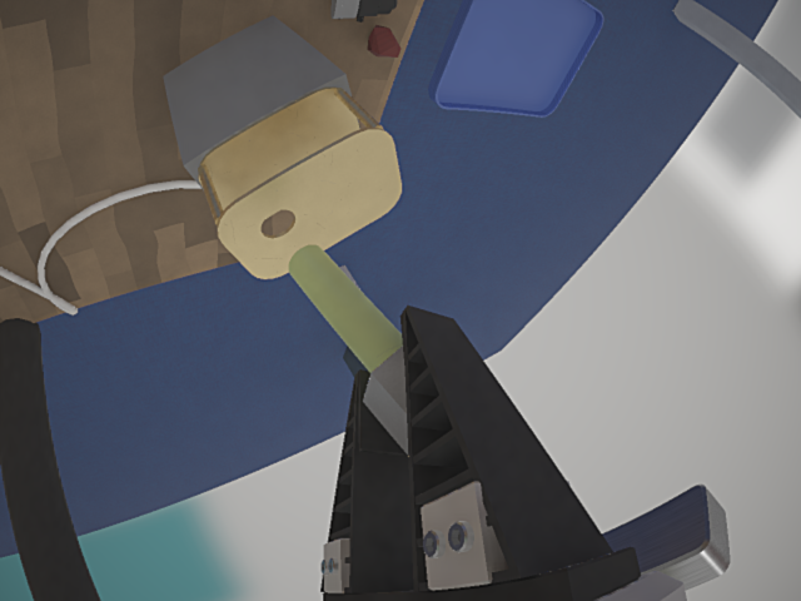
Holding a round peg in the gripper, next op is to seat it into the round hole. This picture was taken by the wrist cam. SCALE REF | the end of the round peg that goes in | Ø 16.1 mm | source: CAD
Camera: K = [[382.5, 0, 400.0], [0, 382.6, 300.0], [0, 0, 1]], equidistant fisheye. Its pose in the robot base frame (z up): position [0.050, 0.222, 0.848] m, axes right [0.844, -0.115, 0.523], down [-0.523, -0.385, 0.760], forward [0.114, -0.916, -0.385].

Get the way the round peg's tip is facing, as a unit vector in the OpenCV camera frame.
[-0.63, -0.63, 0.46]
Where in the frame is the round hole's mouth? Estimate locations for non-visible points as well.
[278, 224]
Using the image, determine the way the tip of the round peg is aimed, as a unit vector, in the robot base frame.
[-0.15, -0.11, -0.98]
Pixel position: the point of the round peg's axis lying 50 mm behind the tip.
[382, 348]
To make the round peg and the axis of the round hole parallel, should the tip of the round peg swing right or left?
right
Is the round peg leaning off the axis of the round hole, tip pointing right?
no
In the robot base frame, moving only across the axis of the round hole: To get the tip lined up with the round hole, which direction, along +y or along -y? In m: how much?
-y, 0.0008 m
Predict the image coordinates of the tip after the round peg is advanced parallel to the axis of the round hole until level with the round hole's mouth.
[283, 219]
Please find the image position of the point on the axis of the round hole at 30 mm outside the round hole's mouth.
[305, 274]
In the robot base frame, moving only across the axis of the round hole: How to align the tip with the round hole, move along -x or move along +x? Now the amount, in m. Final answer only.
-x, 0.0028 m
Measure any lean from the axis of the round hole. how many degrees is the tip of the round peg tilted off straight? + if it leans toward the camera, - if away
-7°
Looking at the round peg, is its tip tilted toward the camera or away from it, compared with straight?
away
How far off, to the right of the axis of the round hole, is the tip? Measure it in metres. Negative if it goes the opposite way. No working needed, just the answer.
+0.0027
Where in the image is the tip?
[306, 261]
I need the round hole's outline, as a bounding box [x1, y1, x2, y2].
[260, 209, 295, 238]
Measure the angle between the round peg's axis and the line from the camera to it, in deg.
49°
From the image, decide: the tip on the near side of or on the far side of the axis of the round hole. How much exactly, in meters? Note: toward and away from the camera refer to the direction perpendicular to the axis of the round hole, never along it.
near side, 0.0010 m
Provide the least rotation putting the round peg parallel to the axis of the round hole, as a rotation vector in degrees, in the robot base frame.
[6, -9, 0]
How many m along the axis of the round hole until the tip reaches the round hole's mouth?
0.0255 m
